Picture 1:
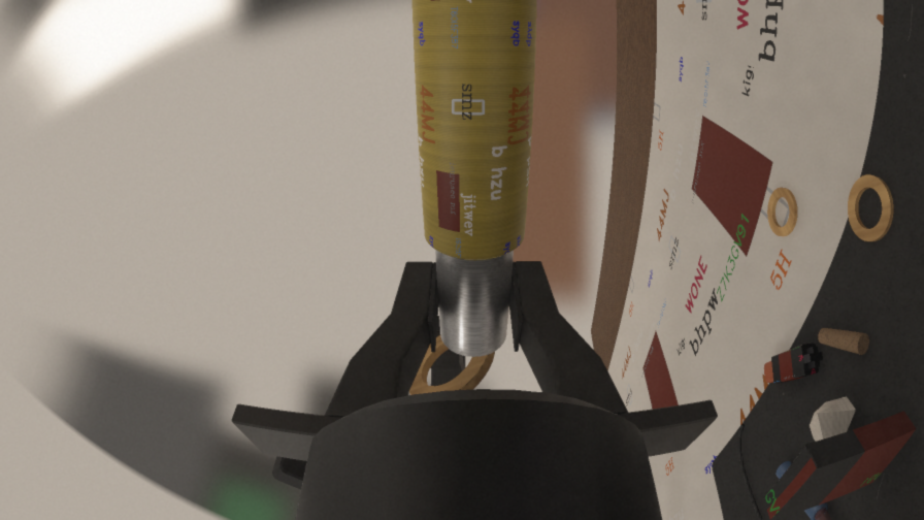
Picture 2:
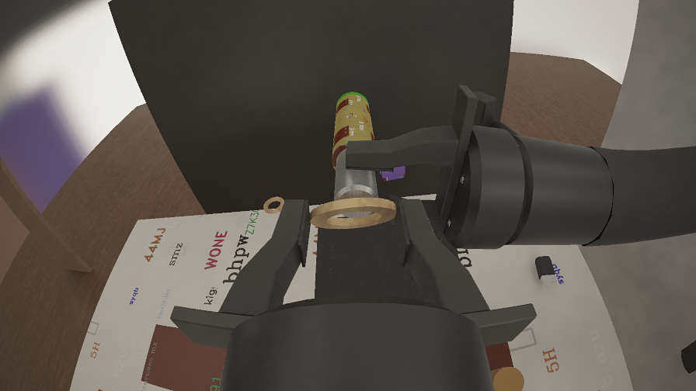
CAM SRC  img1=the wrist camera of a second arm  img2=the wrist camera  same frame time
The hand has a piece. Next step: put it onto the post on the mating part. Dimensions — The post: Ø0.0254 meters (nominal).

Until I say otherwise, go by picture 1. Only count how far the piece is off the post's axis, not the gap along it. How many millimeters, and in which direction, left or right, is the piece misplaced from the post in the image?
11 mm, left
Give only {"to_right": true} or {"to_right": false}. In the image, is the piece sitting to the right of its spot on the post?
{"to_right": false}
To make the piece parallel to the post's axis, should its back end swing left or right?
left
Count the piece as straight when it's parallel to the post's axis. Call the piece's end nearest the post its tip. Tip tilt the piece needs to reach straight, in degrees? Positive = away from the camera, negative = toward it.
-7°
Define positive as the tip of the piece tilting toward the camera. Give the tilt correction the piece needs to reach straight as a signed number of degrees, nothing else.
7
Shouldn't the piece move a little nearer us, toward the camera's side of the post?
Yes
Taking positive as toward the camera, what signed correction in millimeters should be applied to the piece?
+3 mm
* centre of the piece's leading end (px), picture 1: (446, 360)
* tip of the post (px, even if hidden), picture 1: (473, 335)
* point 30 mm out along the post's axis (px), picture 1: (472, 382)
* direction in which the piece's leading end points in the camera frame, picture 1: [-0.54, -0.74, -0.39]
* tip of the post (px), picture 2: (356, 204)
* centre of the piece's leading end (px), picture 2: (353, 211)
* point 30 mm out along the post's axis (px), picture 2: (357, 245)
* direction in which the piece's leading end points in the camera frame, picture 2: [-0.09, -0.94, 0.32]
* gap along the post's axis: 18 mm
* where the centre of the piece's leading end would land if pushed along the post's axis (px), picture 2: (352, 189)
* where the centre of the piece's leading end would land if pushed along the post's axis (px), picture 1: (445, 331)
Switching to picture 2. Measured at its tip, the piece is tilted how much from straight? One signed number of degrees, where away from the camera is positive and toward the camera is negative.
-32°
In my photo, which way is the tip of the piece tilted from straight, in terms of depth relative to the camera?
Toward the camera
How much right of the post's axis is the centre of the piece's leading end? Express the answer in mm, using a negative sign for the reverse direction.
-2
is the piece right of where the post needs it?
no
